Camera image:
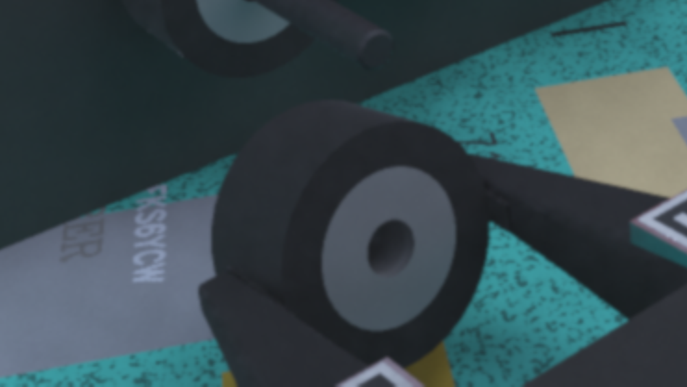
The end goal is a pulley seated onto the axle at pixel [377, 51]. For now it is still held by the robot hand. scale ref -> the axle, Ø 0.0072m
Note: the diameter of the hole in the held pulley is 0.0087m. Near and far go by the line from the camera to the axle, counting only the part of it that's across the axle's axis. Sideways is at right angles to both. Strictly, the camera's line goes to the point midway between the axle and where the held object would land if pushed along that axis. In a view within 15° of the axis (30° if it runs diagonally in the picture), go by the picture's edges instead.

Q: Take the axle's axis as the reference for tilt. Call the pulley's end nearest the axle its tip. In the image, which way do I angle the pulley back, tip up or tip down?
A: Tip up
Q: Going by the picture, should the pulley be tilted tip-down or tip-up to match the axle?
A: tip-up
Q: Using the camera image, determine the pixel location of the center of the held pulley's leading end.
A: (314, 218)
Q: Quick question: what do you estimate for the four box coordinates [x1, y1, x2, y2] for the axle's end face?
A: [362, 34, 392, 67]
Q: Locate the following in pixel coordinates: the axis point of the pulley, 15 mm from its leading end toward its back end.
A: (367, 239)
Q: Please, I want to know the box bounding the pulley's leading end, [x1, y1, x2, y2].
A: [209, 99, 410, 337]
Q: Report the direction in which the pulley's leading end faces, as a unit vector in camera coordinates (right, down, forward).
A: [-0.63, -0.05, 0.77]
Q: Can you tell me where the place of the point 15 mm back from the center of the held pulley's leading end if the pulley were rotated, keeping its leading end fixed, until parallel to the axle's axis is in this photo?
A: (364, 257)
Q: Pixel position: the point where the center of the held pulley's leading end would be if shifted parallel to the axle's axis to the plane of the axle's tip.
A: (296, 204)
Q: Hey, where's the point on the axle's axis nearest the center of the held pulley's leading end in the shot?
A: (396, 62)
